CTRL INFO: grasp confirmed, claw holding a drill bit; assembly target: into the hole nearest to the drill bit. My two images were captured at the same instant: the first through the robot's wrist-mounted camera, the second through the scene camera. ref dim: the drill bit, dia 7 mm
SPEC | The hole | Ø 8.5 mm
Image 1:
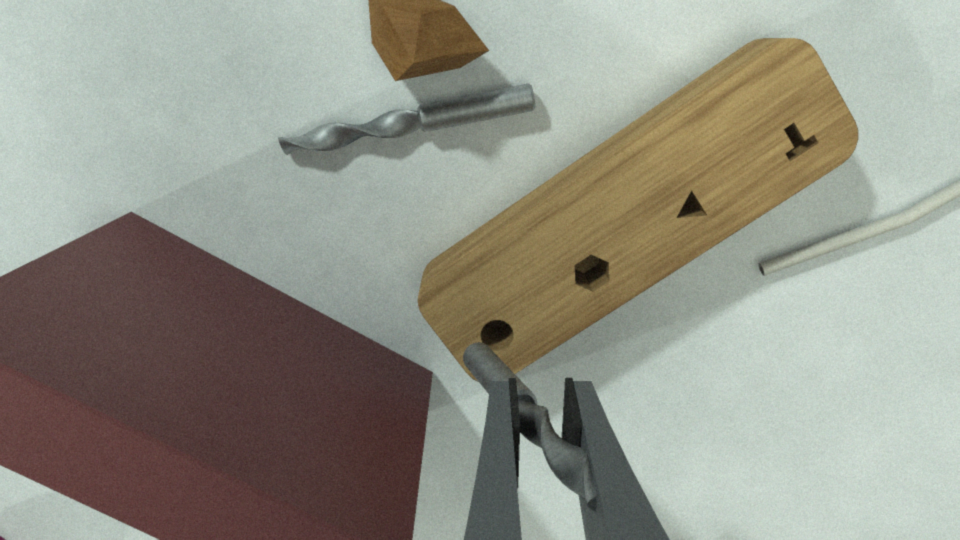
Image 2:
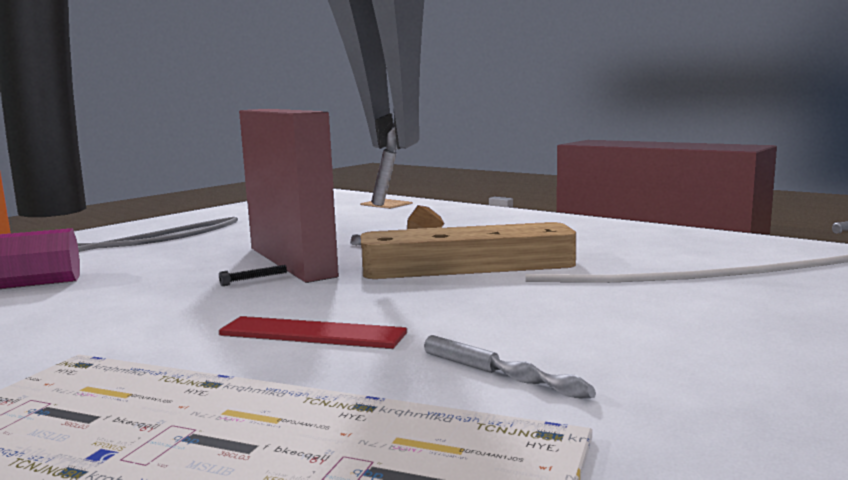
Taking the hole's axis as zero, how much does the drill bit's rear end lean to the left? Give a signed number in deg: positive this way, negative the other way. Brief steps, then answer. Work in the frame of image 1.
Leading end at (476, 355)
50 mm back along its center line: (565, 456)
If it were straight, that would be at (477, 470)
The difference has a component of 89.2 px to the right
At about 5.81 px/mm, that's 89.2 / 5.81 = 15.4 mm
Its rear end leans asin(15.4 / 50) = 18° that way, so its leading end points to the left
So: -18
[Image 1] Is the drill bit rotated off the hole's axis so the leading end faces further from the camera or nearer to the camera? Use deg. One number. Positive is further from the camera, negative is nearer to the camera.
+1
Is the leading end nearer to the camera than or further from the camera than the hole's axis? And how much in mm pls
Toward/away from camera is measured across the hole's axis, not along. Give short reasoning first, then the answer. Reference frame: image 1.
Image 1: leading end at (476, 355), hole at (497, 335)
Image 2: leading end at (377, 204), hole at (385, 239)
Let g be the gap along the axis, d the offset away from image 1's camera, and s the offset to the right in image 1
s ≈ -5.3 mm
In image 1 it looks 4.2 mm out along the axis: 0.37 g + 0.93 d + 0.03 s = 4.2
In image 2 it looks 18.3 mm out along the axis: 0.98 g - 0.19 d - 0.11 s = 18.3
Solving: g = 17.6 mm, d = -2.3 mm
So: nearer, 2.3 mm
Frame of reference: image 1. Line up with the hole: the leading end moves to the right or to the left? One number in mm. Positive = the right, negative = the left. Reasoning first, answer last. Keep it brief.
Leading end at (476, 355), hole at (497, 335)
Gap along the axis ≈ 17.8 mm
Pushed straight in, it lands at (476, 328)
Its miss has a component of 20.7 px to the left
Scale that way ≈ 3.9 px/mm
Offset = 20.7 / 3.9 = 5.3 mm
So: +5.3
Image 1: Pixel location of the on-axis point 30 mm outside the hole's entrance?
(501, 385)
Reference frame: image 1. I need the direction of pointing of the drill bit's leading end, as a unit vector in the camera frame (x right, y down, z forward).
[-0.31, -0.24, 0.92]
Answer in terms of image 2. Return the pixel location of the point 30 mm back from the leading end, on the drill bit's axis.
(390, 149)
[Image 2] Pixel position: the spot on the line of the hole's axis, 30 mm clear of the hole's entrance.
(382, 181)
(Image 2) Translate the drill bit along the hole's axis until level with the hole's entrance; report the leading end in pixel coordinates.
(378, 237)
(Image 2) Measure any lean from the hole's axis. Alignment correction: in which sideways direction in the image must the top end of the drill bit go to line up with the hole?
Left
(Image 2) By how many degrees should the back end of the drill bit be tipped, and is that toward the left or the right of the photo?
16°, toward the left.
